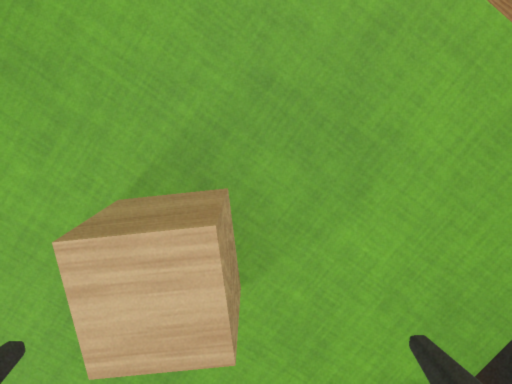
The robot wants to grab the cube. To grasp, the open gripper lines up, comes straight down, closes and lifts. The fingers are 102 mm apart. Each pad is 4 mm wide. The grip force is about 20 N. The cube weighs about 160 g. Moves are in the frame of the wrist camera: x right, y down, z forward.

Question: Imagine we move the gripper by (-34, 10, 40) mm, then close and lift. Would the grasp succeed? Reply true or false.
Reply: false

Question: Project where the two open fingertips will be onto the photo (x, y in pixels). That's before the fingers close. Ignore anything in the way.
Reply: (10, 324) and (273, 320)

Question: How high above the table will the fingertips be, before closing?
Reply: 72 mm

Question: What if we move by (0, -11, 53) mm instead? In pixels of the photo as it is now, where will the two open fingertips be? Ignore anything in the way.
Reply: (112, 263) and (351, 260)

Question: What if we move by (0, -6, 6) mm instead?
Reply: (39, 315) and (399, 310)

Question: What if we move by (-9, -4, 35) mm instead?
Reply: (66, 291) and (341, 287)
